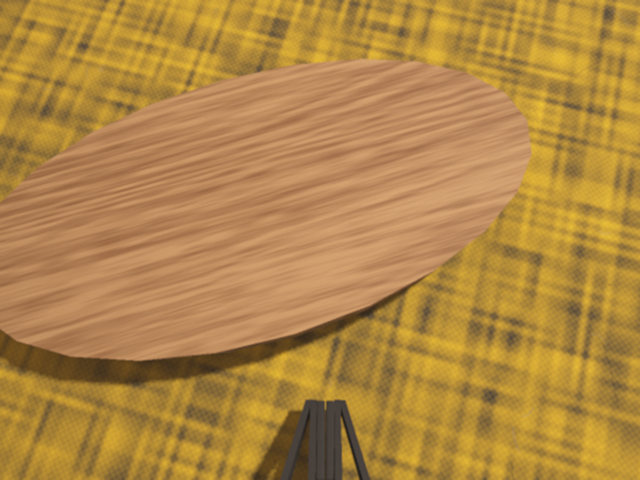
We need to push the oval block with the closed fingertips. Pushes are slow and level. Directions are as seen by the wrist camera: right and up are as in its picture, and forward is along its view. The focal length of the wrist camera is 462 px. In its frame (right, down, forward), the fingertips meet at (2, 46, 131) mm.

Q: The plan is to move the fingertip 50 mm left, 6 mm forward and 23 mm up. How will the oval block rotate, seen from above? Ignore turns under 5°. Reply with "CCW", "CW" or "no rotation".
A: CW

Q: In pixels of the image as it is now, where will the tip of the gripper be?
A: (156, 317)

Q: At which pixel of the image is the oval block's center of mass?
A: (260, 207)

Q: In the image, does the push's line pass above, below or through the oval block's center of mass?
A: Below it

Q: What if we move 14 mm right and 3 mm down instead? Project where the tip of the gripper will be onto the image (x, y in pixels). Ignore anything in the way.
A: (374, 415)

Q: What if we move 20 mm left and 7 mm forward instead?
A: (257, 395)

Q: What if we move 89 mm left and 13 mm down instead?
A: (11, 447)

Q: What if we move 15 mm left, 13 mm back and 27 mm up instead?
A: (265, 317)

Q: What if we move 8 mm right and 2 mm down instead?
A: (352, 408)

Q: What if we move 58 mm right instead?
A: (529, 403)
